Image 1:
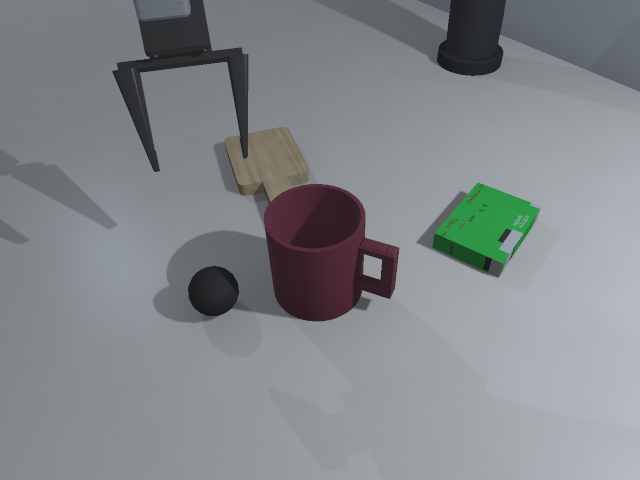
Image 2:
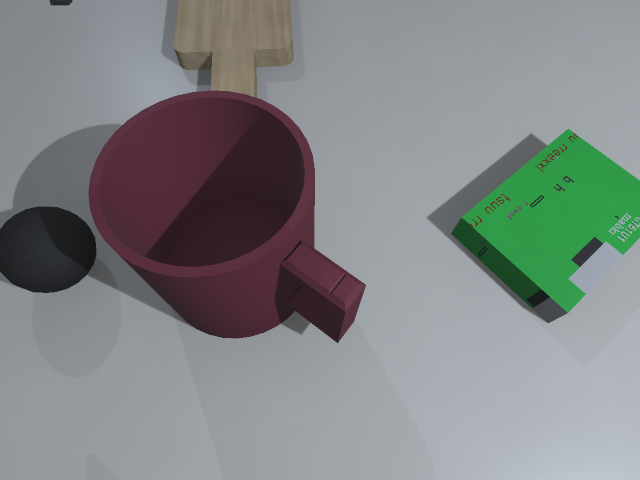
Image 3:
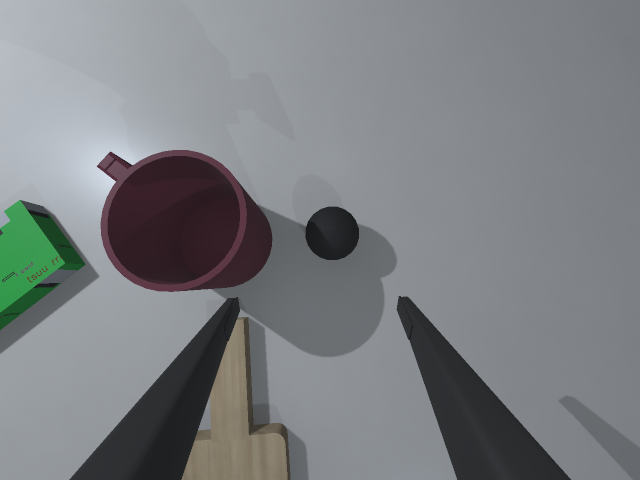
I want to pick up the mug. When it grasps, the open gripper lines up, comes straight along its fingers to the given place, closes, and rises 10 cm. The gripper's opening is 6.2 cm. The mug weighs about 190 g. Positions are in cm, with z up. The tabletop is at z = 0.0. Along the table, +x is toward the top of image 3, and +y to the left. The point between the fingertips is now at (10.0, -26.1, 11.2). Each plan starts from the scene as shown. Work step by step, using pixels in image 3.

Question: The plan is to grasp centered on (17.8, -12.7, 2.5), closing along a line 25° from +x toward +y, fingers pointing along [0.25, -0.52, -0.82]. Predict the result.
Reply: Open fingertips: (126, 151) and (154, 223)
Their height above the table: 2.5 cm
Way in: clear.
The fingers overlap it by 0.3 cm from their tips.
They meet a corner or a slope.
That's too steep for friction to hold.
Answer: It slips out as the fingers close.

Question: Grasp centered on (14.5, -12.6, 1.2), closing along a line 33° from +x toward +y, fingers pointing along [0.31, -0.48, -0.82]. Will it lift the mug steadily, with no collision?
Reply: Open fingertips: (127, 200) and (163, 266)
Their height above the table: 1.2 cm
Way in: clear.
Between the pads: nothing. They close 0.9 cm to the side of it.
Answer: No

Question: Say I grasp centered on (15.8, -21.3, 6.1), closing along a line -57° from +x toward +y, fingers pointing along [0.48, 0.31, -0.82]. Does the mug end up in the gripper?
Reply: Open fingertips: (195, 225) and (284, 172)
Their height above the table: 6.1 cm
Way in: clear.
The fingers overlap it by 2.7 cm from their tips.
Width at the pads: 1.0 cm
Once gripped, the pads press on it about 10° from head-on.
Weight: about 190 g
Center of mass: (202, 228)
The pads can hold that.
Answer: Yes.

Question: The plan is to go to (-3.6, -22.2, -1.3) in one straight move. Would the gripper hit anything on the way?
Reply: Path of the gripper's tip: (318, 303) to (268, 470)
Height above the table: 11.2 cm to -1.3 cm
After 14.6 cm, a finger hits the cutting board at (229, 452).
Answer: Yes.

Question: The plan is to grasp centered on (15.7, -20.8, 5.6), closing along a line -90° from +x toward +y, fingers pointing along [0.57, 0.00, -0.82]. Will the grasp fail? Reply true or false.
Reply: Open fingertips: (184, 201) and (284, 201)
Their height above the table: 5.6 cm
Way in: clear.
The fingers overlap it by 3.2 cm from their tips.
Width at the pads: 0.8 cm
Once gripped, the pads press on it about 10° from head-on.
Weight: about 190 g
Center of mass: (202, 228)
The pads can hold that.
Answer: false

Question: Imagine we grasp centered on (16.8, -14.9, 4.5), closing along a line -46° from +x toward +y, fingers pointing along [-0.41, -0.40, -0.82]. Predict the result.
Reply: Open fingertips: (114, 222) and (187, 160)
Their height above the table: 4.5 cm
Way in: clear.
The fingers overlap it by 3.0 cm from their tips.
Width at the pads: 1.1 cm
Once gripped, the pads press on it head-on.
Weight: about 190 g
Center of mass: (202, 228)
The pads can hold that.
Answer: It's held firmly, and lifts cleanly.
